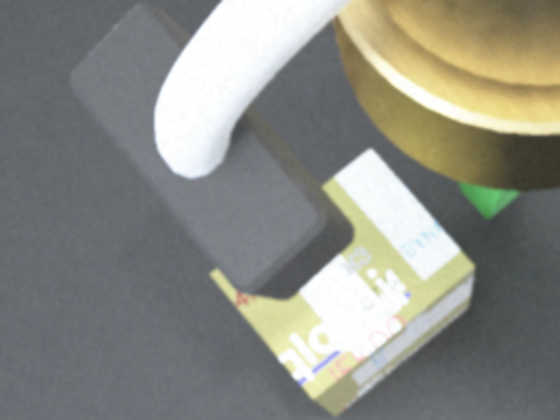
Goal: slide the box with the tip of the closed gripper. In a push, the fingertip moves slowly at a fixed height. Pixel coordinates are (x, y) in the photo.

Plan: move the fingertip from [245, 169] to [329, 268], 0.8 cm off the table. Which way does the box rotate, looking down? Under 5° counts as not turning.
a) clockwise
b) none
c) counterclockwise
b
